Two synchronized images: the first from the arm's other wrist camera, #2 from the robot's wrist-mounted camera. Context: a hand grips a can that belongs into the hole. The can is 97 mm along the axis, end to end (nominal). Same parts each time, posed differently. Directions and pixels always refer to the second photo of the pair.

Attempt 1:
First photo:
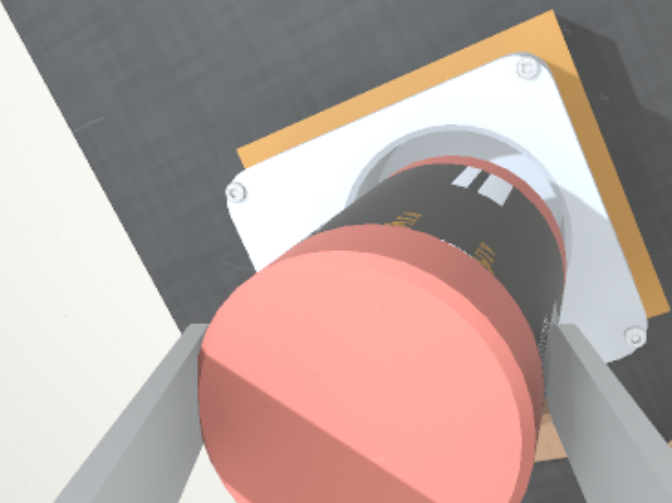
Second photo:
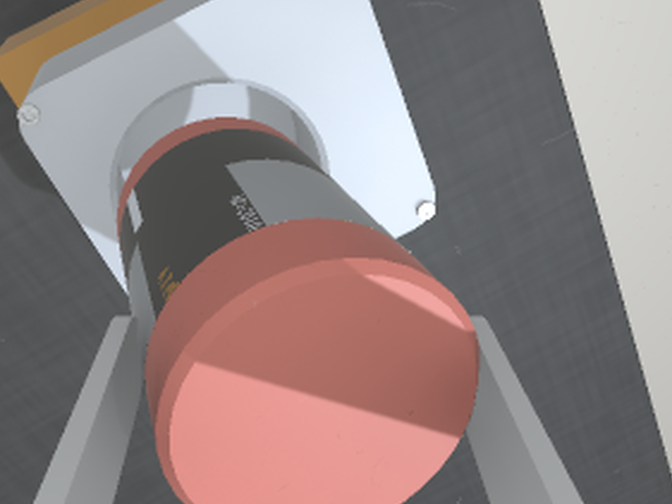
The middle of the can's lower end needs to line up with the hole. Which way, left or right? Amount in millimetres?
3.1 mm right

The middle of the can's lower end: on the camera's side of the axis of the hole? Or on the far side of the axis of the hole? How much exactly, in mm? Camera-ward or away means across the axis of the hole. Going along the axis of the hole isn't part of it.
0.9 mm to the camera's side

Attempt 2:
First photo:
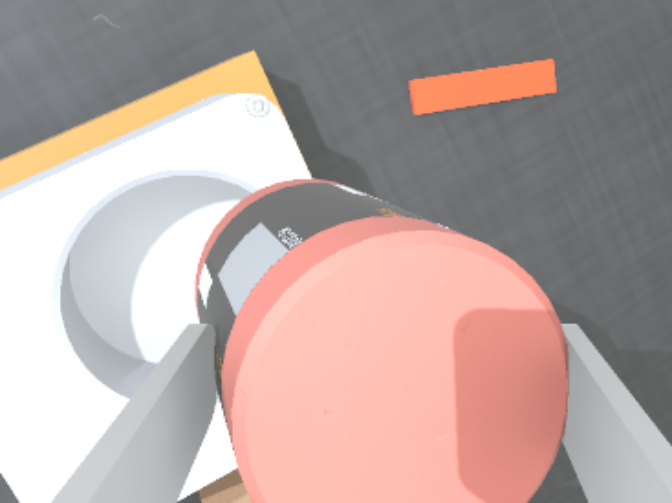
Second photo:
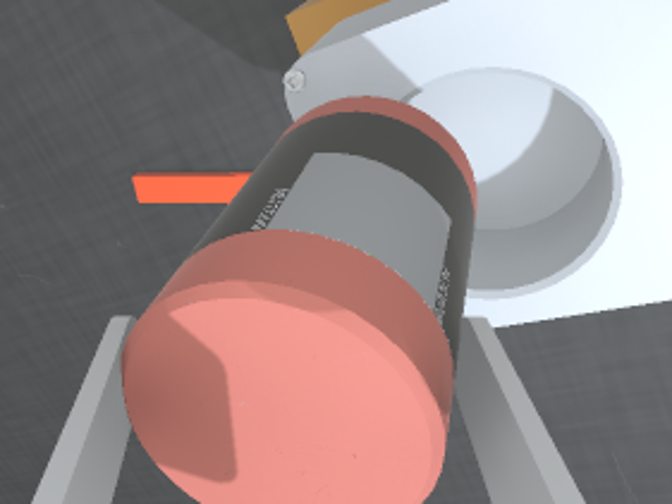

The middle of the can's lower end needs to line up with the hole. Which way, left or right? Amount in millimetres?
30.4 mm right

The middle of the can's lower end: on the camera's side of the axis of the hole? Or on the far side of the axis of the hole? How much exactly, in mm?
8.0 mm to the far side

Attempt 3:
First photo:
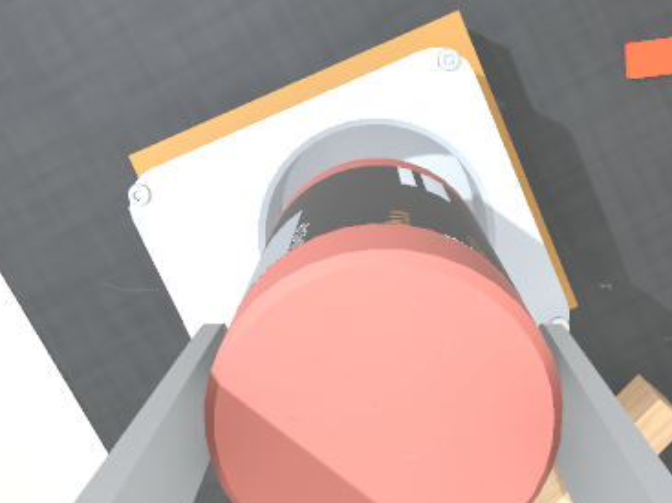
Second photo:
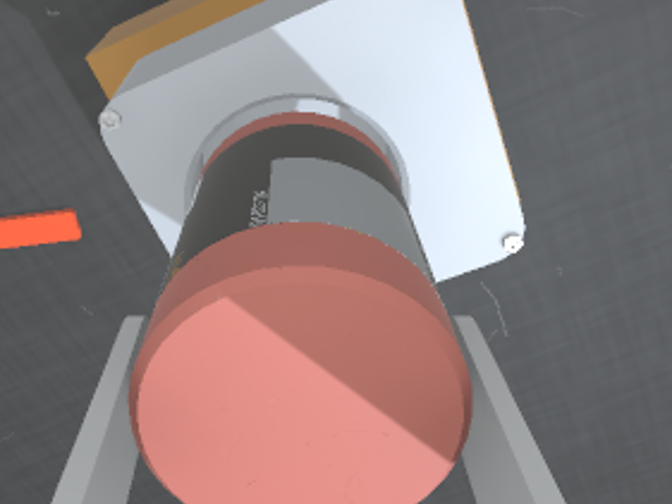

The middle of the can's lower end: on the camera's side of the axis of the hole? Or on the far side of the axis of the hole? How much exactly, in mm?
4.5 mm to the camera's side
